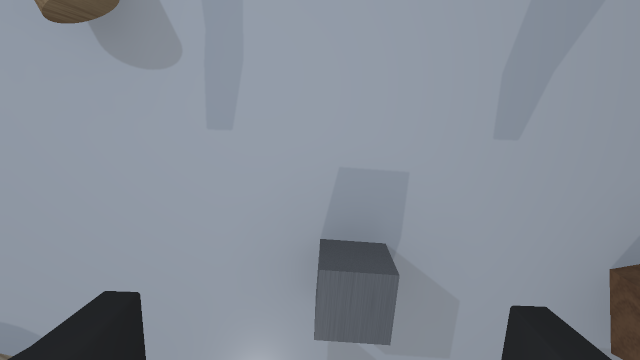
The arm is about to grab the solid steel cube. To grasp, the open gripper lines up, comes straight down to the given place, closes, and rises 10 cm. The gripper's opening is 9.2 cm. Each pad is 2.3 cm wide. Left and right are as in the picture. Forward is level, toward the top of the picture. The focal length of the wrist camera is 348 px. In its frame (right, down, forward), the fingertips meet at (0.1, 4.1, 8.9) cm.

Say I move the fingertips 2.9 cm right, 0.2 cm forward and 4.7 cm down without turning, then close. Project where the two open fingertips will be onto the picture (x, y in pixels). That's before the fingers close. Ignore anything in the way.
(278, 249) and (516, 258)

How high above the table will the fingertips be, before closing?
0.5 cm

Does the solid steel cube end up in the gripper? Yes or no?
Yes

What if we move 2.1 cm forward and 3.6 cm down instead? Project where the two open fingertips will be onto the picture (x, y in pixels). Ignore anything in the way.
(189, 210) and (457, 220)
